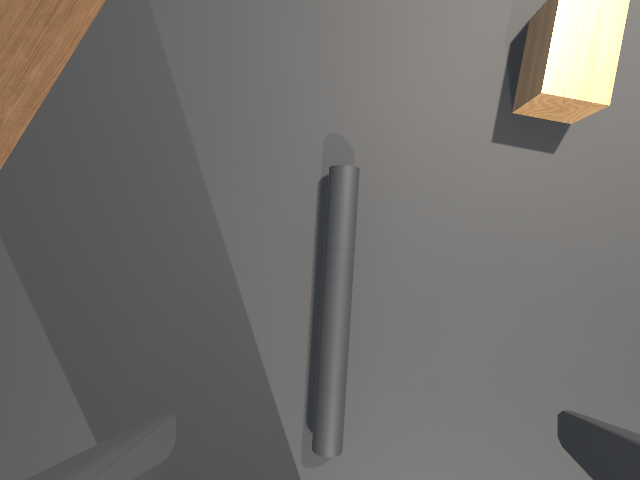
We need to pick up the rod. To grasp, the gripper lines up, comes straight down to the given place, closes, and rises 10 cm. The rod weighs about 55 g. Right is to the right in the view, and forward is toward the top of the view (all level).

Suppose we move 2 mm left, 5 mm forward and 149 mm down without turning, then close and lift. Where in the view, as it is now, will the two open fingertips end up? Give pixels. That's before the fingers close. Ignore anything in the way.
[263, 307] and [412, 305]

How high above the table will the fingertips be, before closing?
18 mm

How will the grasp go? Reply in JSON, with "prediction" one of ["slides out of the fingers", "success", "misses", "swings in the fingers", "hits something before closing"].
{"prediction": "slides out of the fingers"}
